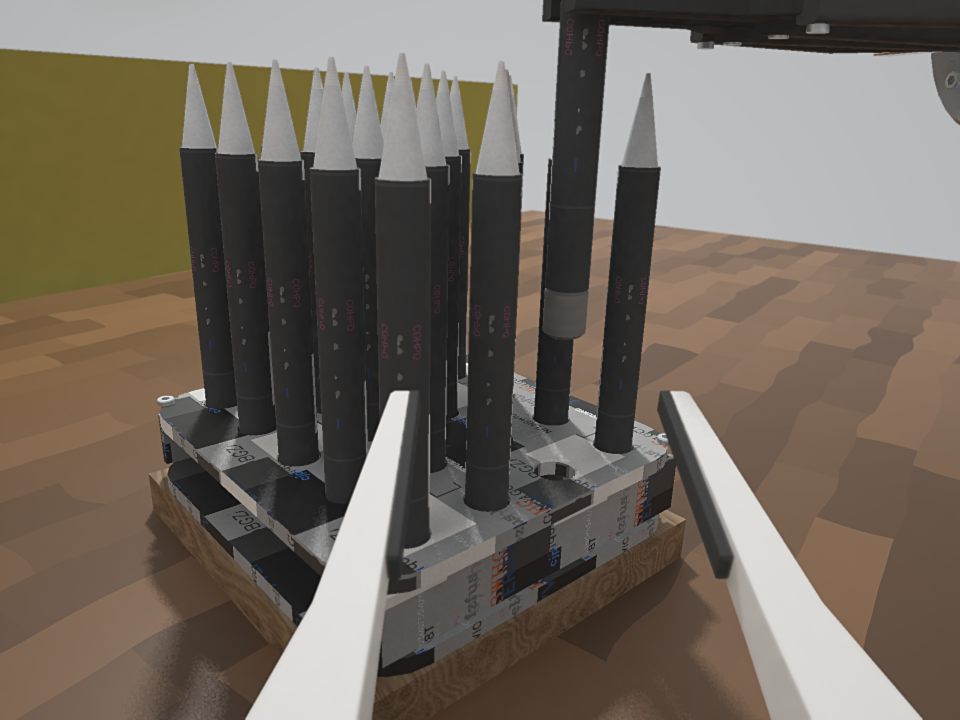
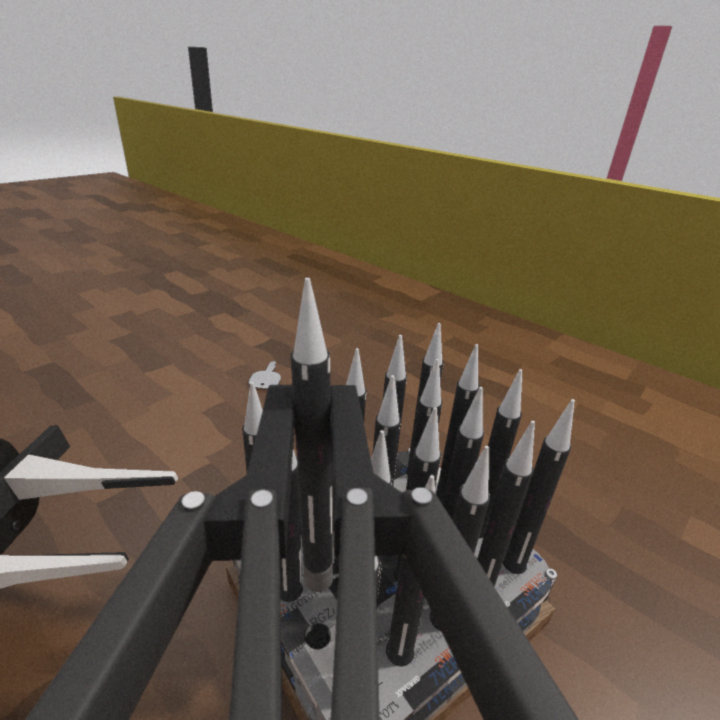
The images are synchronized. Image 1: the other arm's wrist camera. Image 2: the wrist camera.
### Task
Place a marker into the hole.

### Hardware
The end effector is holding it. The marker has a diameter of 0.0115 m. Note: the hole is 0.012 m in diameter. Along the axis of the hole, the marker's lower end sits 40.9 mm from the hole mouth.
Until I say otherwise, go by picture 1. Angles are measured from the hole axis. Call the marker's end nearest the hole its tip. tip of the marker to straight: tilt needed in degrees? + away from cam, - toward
-2°
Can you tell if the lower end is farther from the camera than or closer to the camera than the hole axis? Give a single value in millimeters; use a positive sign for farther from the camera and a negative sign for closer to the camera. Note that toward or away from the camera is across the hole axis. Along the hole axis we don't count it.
0.0
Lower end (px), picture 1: [563, 333]
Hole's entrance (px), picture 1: [554, 469]
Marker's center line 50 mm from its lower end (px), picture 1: [576, 140]
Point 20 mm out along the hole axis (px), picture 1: [559, 405]
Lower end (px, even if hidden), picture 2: [318, 580]
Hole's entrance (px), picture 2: [318, 635]
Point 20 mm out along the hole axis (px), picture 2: [318, 609]
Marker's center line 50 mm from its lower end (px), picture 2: [315, 493]
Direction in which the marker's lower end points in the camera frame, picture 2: [-0.02, 0.86, 0.52]
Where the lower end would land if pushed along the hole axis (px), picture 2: [318, 635]
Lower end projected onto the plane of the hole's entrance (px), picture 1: [554, 469]
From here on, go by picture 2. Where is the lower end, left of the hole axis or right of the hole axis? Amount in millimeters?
0.0 mm
